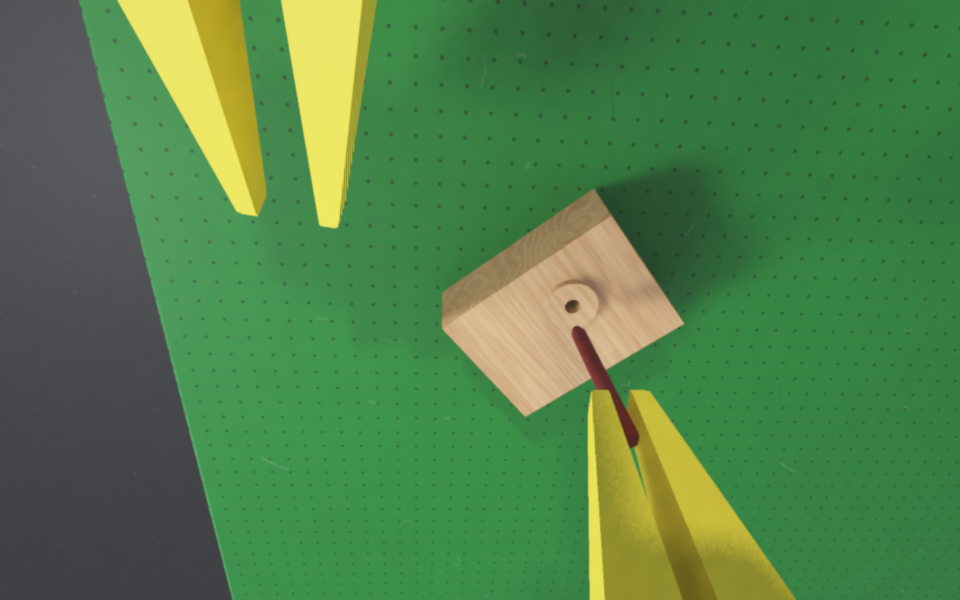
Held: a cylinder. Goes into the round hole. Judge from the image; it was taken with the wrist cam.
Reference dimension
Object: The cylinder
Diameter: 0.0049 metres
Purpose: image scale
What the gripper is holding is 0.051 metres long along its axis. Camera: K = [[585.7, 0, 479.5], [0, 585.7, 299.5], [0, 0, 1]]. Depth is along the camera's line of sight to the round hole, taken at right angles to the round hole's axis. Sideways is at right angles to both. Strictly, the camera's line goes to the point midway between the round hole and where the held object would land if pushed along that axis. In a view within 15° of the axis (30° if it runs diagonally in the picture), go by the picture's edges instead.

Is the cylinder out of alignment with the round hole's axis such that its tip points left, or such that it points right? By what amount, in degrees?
4.4° left
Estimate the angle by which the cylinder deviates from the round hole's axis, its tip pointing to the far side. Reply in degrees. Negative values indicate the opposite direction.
-3.4
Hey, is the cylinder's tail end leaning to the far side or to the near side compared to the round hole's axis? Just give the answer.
far side
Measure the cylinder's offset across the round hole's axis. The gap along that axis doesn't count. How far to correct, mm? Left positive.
-1.4 mm
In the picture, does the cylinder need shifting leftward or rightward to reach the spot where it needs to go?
It needs shifting rightward.
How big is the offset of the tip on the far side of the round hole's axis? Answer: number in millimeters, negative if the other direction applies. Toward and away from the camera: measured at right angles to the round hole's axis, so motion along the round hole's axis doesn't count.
2.8
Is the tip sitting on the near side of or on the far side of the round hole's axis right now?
far side
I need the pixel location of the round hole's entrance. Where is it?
[572, 306]
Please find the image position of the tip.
[576, 329]
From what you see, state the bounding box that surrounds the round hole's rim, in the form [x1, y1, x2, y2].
[564, 299, 580, 313]
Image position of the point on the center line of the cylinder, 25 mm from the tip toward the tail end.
[600, 377]
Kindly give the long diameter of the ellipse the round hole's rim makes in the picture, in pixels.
16
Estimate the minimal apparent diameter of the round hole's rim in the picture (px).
13
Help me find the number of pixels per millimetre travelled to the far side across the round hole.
2.5
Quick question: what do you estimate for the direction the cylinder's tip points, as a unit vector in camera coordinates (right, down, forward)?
[-0.14, -0.52, 0.84]
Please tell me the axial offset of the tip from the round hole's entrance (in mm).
9.2
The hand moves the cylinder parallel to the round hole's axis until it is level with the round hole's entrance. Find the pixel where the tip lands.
[571, 314]
